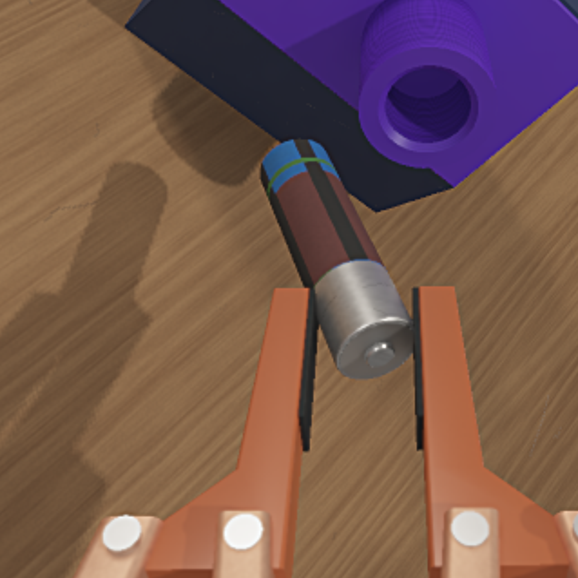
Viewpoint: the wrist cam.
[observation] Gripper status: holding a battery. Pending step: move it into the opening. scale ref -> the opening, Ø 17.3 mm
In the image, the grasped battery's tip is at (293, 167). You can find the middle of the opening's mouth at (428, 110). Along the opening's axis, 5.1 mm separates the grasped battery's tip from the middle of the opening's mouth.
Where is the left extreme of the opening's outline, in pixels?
(385, 108)

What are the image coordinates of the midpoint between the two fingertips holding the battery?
(364, 306)

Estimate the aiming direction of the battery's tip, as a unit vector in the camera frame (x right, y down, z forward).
[-0.35, -0.62, 0.70]

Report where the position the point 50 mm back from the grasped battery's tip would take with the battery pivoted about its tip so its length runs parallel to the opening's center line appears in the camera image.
(267, 349)

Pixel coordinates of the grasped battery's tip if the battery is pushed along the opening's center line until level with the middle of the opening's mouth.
(295, 153)

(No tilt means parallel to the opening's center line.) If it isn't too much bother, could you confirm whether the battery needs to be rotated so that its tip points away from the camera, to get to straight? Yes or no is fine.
Yes

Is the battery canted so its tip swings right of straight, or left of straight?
Left

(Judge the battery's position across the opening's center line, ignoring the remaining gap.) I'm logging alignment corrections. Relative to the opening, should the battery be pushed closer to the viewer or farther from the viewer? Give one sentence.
It should be pushed closer to the viewer.

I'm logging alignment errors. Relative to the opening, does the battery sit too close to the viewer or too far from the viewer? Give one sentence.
It sits too far from the viewer.

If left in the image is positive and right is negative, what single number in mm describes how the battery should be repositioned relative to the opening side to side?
-26.5 mm

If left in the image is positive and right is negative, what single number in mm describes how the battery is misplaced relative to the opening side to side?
+26.5 mm
